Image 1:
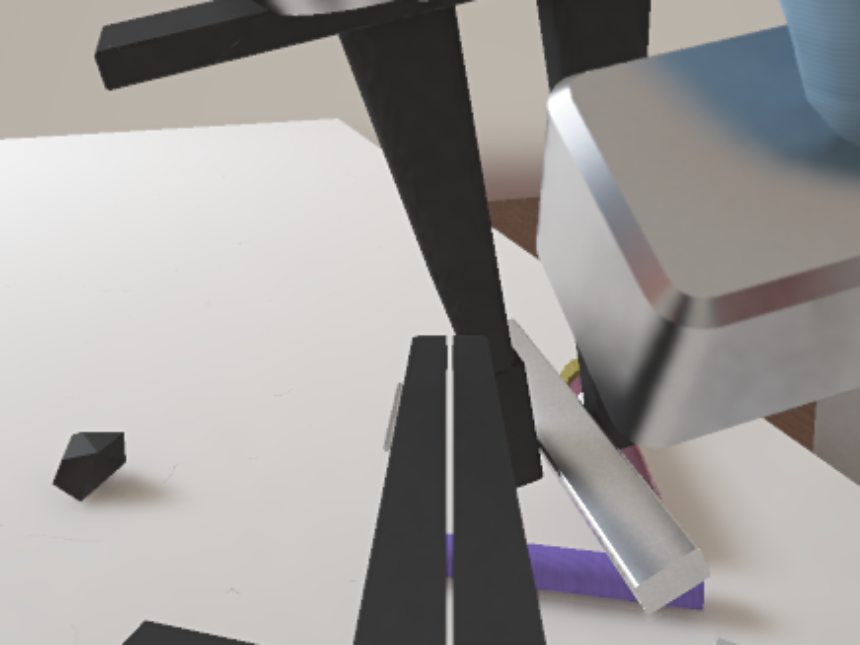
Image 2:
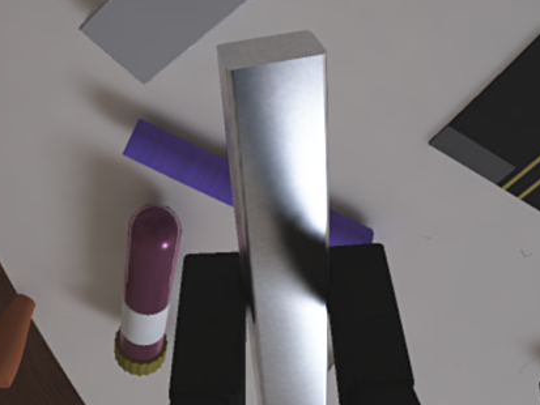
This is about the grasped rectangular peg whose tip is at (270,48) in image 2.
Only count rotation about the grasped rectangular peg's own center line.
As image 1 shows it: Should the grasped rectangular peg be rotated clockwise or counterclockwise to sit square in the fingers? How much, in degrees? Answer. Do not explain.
Clockwise, 13.2°
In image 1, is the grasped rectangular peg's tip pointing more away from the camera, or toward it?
Toward
